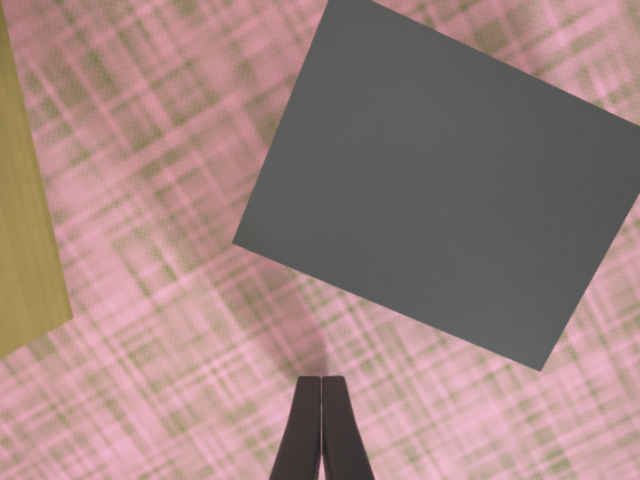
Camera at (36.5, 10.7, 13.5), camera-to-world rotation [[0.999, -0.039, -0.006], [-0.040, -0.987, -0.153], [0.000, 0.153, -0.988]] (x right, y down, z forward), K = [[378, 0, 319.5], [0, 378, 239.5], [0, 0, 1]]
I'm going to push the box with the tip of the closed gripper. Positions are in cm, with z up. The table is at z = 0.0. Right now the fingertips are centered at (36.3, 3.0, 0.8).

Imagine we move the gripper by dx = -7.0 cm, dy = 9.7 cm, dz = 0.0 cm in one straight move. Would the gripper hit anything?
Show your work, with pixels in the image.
Path of the gripper's tip: (321, 394) to (94, 129)
Height above the table: 0.8 cm to 0.8 cm
Nothing is in the way.
Answer: No
